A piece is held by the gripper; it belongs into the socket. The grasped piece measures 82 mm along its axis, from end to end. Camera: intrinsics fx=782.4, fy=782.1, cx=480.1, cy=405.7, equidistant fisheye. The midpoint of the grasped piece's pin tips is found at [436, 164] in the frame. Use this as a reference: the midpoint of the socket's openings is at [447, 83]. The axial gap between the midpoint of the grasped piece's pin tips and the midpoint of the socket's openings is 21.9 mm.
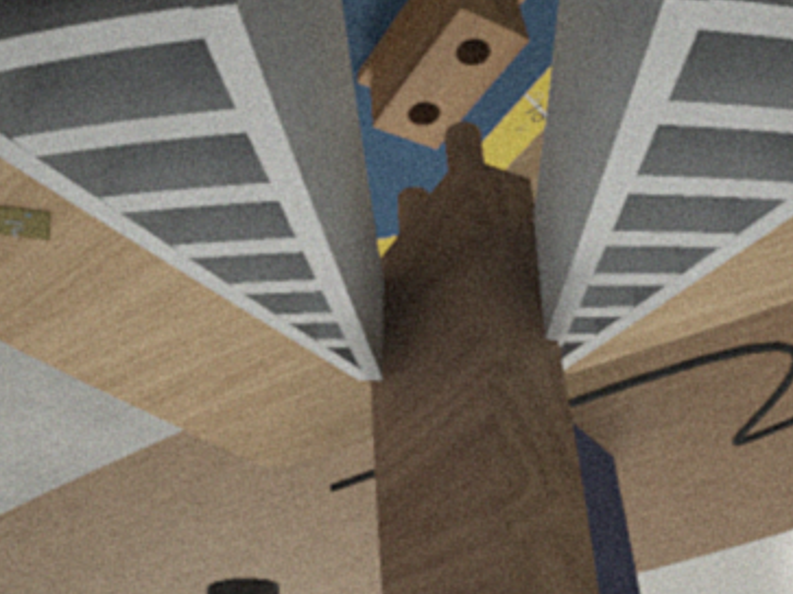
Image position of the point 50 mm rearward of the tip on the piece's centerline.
[461, 419]
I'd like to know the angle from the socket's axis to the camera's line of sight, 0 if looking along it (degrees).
40.7°
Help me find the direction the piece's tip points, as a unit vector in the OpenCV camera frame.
[-0.10, -0.90, 0.43]
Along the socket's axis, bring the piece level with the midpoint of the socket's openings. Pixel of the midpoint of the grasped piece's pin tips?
[426, 86]
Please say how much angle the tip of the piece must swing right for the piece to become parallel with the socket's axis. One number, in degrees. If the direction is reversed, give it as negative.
-1.6
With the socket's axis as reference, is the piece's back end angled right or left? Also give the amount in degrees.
Left, 1.6°
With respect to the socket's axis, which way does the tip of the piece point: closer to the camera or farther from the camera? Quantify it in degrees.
Closer, 0.4°
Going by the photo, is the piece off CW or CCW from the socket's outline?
It's off 2.9° CCW.
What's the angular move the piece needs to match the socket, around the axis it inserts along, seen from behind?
2.9 degrees clockwise
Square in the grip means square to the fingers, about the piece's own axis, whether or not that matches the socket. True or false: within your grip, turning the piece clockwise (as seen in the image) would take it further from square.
True
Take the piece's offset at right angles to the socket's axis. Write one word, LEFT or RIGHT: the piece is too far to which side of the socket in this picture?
LEFT
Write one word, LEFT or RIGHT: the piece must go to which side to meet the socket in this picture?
RIGHT
